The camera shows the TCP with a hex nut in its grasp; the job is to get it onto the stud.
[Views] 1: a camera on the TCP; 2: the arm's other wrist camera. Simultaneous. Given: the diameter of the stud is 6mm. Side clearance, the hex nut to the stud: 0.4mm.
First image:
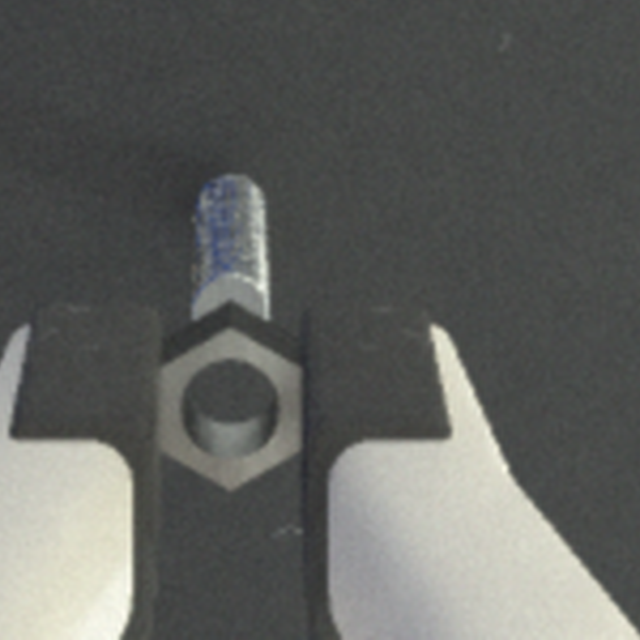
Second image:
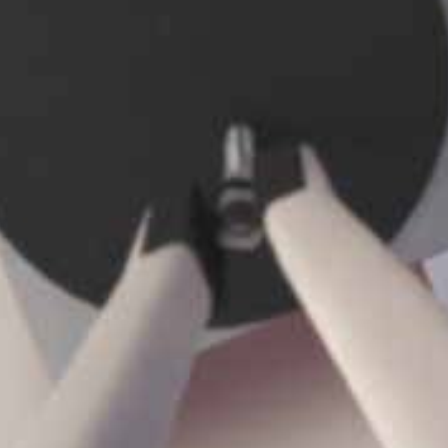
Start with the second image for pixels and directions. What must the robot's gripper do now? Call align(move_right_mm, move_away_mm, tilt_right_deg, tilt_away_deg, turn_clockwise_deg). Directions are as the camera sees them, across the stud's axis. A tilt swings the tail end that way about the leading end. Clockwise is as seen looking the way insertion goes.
align(0.1, 0.4, 0, 0, 0)
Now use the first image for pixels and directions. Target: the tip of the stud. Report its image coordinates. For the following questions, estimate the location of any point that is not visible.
(230, 312)
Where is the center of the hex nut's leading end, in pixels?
(230, 376)
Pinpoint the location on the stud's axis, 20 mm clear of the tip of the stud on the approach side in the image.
(230, 438)
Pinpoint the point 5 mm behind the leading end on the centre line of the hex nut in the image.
(230, 408)
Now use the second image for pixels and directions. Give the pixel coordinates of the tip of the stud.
(241, 182)
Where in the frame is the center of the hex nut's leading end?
(240, 205)
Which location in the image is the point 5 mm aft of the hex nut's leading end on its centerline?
(240, 218)
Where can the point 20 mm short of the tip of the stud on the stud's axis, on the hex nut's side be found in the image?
(241, 235)
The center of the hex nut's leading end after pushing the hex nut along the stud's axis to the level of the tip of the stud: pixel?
(240, 180)
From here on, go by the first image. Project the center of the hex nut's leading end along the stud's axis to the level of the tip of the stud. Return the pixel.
(230, 317)
